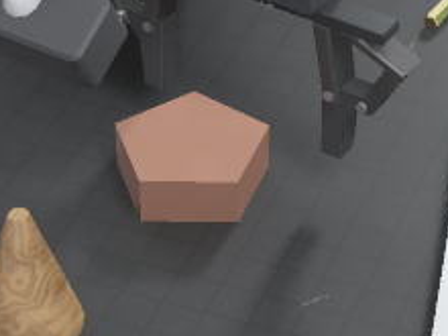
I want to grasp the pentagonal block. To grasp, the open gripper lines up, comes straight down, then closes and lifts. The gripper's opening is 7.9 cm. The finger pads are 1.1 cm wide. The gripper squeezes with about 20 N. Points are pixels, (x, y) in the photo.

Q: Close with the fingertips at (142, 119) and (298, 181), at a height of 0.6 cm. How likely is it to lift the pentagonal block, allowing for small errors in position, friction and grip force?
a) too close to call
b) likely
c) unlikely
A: b
